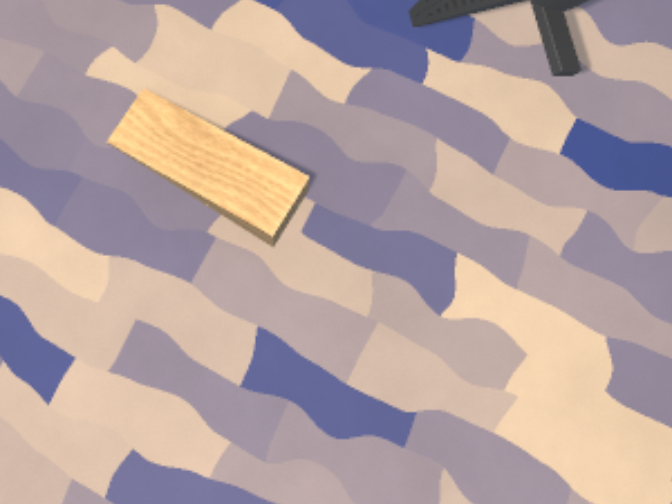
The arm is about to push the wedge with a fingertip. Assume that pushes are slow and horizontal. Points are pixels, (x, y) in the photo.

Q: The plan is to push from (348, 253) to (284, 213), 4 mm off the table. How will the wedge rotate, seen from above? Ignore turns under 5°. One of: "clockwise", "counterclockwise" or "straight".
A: straight
